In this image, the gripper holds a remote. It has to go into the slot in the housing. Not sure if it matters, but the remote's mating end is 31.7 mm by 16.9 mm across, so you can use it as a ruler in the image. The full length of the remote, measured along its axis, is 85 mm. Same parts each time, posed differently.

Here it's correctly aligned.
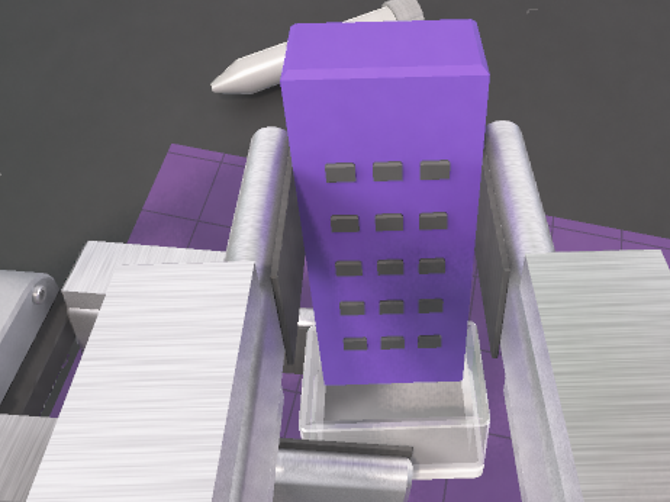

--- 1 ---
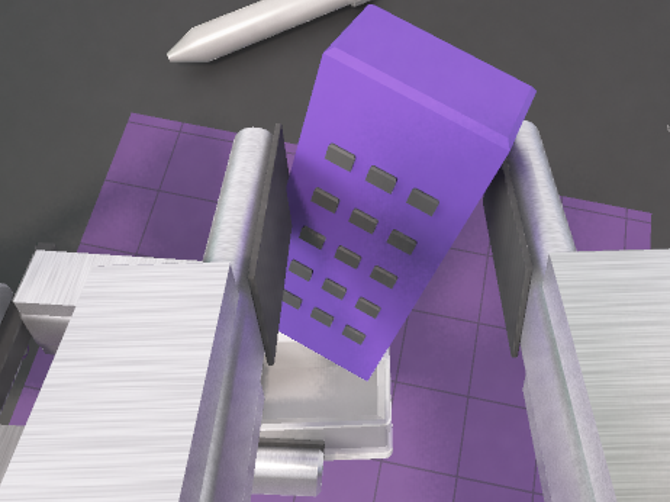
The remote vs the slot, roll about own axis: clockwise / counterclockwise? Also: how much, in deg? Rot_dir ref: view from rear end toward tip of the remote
Clockwise, 25 degrees
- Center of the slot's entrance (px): (309, 374)
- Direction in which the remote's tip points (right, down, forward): [-0.29, 0.65, 0.71]

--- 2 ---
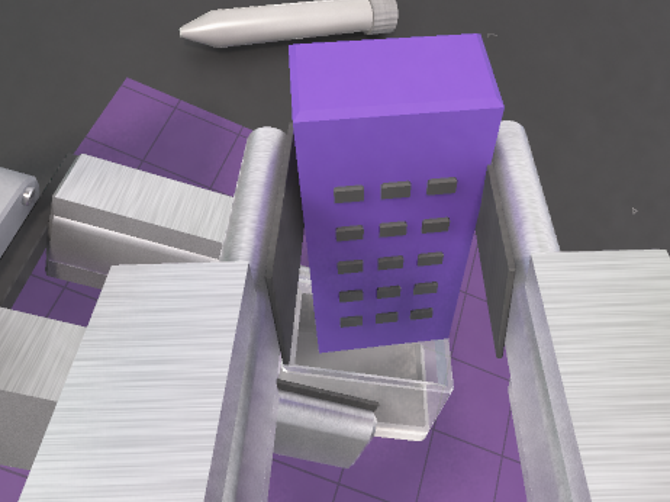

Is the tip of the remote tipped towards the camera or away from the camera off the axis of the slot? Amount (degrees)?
Away, 15 degrees

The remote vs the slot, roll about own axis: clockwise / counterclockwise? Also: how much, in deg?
Counterclockwise, 8 degrees
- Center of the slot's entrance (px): (369, 332)
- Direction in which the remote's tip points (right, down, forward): [-0.04, 0.63, 0.78]
